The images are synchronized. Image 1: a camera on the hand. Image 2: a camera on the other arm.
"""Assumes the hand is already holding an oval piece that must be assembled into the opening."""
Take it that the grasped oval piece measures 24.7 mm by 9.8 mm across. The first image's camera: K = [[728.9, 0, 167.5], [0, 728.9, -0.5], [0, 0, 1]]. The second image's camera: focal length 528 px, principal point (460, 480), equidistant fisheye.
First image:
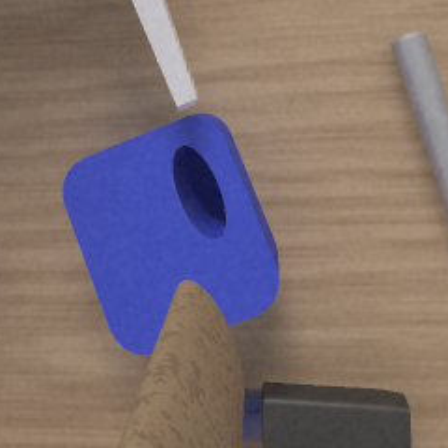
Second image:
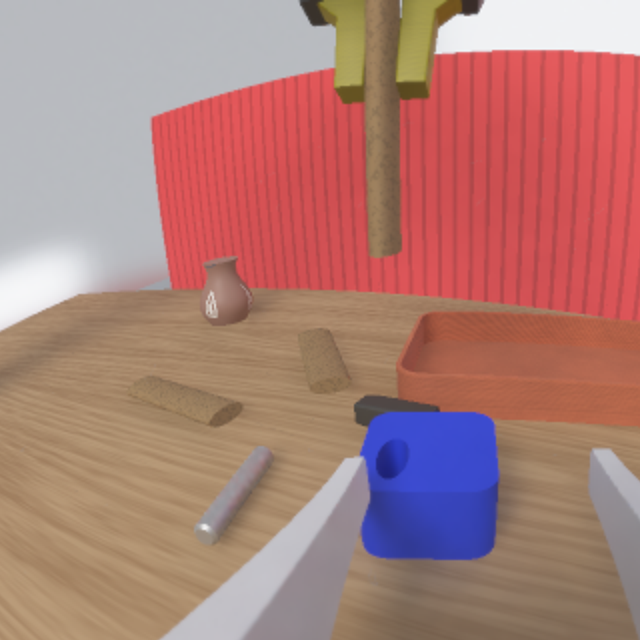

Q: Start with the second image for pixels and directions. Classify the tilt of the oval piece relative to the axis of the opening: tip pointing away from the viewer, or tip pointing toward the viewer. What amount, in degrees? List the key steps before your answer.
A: If it were straight, the oval piece would be seen about 80° from end-on
It's seen about 82° from end-on
Its tail end leans 82 - 80 = 2° away from the viewer, so its tip points toward the viewer
Answer: Toward, 2 degrees
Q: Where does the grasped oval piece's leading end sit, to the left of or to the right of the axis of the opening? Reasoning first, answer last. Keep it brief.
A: Tip at (385, 252), opening at (392, 457)
Gap along the axis ≈ 67.1 mm
Pushed straight in, it lands at (395, 430)
Its miss has a component of 5.0 px to the right
Scale that way ≈ 2.77 px/mm
Offset = 5.0 / 2.77 = 1.8 mm
Answer: Right
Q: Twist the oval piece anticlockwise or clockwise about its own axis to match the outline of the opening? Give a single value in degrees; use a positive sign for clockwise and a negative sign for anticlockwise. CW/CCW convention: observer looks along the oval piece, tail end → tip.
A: -2
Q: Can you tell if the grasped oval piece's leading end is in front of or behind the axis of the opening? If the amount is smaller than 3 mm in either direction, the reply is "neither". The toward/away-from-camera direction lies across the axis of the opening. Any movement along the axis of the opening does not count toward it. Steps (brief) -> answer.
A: Tip at (385, 252), opening at (392, 457)
Gap along the axis ≈ 67.1 mm
Pushed straight in, it lands at (395, 430)
Its miss has a component of 26.3 px away from the viewer
Scale that way ≈ 1.4 px/mm
Offset = 26.3 / 1.4 = 18.8 mm
Answer: Behind
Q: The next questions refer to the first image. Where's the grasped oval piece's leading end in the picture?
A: (208, 349)
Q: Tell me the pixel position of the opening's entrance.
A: (198, 192)
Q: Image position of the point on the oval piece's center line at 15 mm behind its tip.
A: (201, 388)
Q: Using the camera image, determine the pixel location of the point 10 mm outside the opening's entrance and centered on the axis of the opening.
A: (195, 197)
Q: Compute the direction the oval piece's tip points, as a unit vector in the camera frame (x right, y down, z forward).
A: [0.13, 0.08, 0.99]
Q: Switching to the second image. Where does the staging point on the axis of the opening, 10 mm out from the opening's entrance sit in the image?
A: (390, 432)
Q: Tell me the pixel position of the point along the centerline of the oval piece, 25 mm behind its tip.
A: (383, 176)
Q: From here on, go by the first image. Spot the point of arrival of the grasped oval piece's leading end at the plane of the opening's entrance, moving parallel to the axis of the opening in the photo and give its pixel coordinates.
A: (229, 258)
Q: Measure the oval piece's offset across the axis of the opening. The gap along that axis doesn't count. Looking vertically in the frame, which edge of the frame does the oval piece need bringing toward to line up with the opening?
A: The top edge
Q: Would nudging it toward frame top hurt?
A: No
